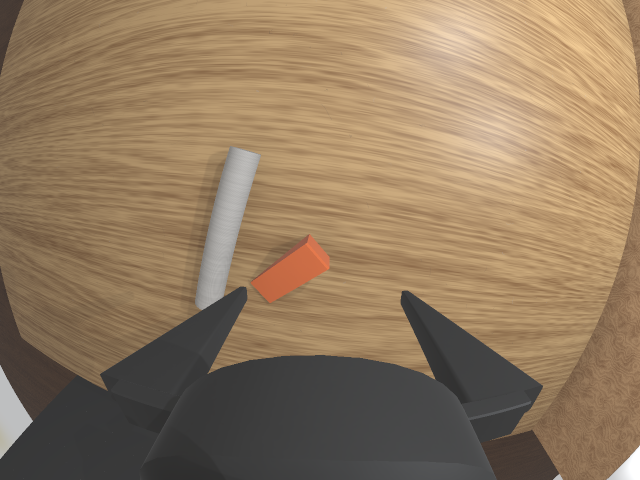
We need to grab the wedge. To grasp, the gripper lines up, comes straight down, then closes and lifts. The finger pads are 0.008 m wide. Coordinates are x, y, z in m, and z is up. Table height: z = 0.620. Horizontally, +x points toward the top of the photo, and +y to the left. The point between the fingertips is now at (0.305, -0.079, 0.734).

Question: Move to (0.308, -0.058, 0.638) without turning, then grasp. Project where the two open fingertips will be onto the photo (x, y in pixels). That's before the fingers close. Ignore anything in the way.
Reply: (253, 239) and (346, 241)

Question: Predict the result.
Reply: A finger catches its edge, and pushes it aside.
